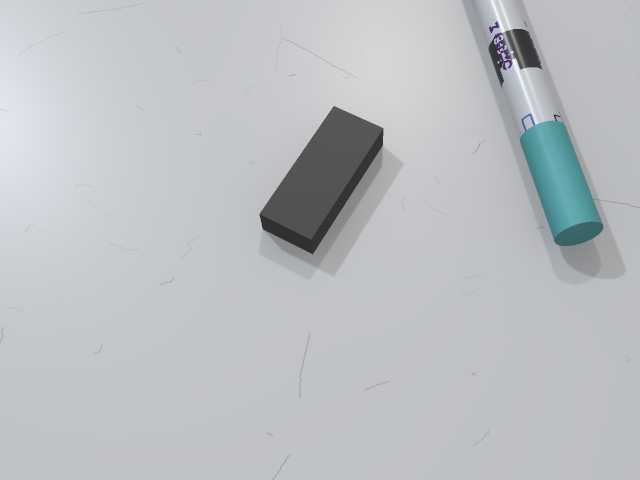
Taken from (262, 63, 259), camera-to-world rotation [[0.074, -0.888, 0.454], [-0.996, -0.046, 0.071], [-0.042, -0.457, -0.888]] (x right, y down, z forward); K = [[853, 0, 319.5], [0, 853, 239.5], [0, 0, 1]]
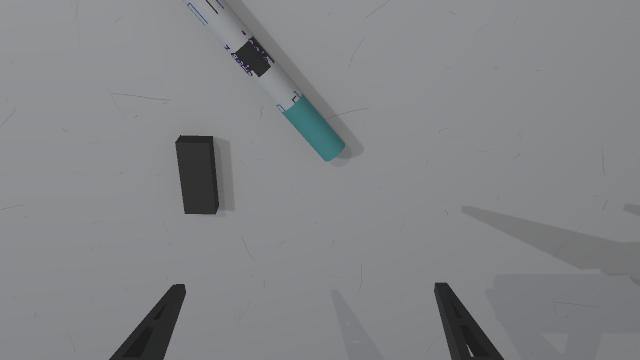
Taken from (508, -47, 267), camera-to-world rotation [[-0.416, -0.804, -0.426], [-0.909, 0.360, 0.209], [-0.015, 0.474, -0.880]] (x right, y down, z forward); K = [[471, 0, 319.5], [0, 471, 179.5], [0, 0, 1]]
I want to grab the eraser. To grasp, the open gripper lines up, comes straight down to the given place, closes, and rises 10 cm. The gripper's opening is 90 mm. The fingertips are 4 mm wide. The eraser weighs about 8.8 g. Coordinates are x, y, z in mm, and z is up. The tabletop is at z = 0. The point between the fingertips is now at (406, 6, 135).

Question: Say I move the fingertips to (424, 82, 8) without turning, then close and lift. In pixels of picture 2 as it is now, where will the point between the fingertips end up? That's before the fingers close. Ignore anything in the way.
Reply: (192, 165)

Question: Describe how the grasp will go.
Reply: It's held firmly, and lifts cleanly.

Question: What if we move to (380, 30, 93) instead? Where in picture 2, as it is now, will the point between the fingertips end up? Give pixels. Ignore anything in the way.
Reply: (288, 280)

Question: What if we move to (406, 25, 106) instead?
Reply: (270, 255)

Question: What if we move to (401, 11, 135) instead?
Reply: (301, 300)

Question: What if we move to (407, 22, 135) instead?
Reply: (265, 298)
